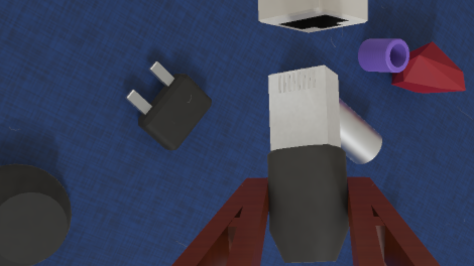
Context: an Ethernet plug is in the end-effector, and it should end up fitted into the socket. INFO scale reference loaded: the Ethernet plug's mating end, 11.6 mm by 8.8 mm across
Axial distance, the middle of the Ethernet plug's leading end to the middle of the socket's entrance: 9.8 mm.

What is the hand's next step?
Tilt the Ethernet plug's rear end 10° away from the viewer, pivoting on its tip. Turn it 18° anticlockwise, as seen from its rear end. Shift the Ethernet plug 2 mm to the right. Then push it straight in.
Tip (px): (303, 74)
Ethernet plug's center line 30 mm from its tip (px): (309, 230)
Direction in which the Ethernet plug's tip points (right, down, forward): [-0.04, -0.99, 0.12]
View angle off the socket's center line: 78°
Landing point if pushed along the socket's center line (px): (302, 22)
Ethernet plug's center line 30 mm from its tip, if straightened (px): (304, 230)
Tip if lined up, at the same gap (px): (313, 74)
